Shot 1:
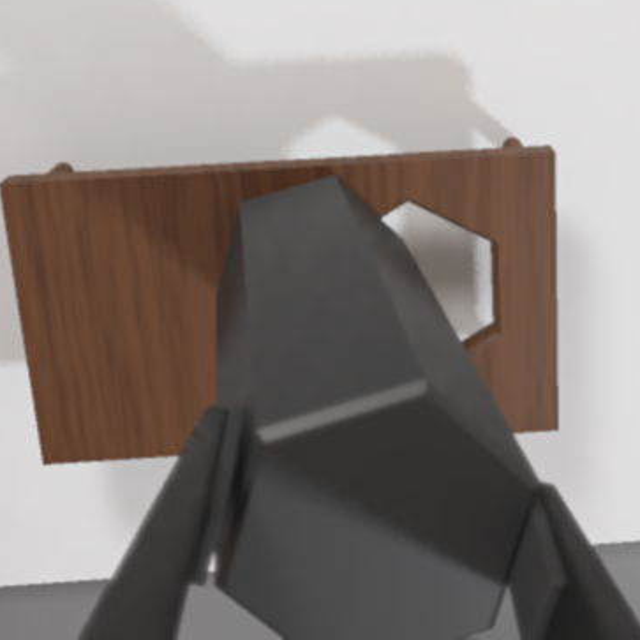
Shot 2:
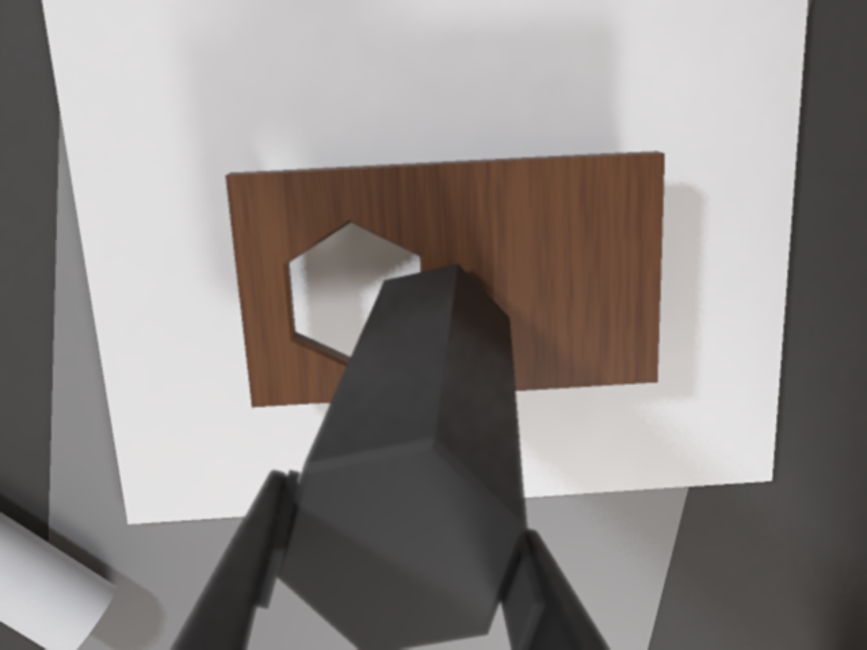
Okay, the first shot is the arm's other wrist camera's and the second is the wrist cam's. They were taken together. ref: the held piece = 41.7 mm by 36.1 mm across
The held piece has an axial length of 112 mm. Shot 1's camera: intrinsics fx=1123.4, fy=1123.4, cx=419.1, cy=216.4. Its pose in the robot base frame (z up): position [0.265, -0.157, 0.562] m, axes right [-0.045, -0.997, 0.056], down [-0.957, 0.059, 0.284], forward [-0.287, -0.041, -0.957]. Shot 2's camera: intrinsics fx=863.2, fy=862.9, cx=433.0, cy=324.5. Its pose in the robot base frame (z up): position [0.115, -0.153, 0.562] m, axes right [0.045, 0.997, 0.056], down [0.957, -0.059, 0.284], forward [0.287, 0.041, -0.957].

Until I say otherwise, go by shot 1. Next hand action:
Tilt the held piece's tail end 7° to the left, pivoting on its tip. Turn it 19° anticlockwise, as seen from its tail end. Move the held piece 22 mm to the right and 9 mm further from the camera. Then slide it straight in.
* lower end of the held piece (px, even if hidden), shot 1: (310, 265)
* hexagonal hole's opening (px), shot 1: (412, 295)
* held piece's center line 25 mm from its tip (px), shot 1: (320, 303)
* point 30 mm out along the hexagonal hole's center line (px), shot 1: (420, 348)
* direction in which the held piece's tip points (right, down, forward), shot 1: [-0.17, -0.26, 0.95]
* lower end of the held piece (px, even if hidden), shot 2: (436, 331)
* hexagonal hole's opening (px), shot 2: (356, 298)
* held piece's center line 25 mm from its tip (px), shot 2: (431, 362)
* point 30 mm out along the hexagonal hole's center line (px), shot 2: (352, 329)
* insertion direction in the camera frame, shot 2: [-0.06, -0.28, 0.96]
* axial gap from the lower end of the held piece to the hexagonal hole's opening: 4 mm
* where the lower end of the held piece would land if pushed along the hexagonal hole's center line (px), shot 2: (435, 327)
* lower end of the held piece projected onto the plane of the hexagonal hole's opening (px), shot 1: (311, 259)
